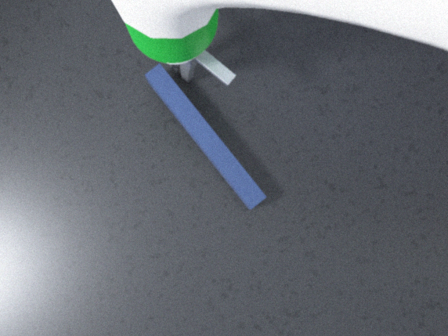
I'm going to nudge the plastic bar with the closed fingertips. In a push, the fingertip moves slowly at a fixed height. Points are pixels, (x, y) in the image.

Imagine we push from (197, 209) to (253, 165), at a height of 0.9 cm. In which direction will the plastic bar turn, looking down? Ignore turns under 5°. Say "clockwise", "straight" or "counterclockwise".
counterclockwise
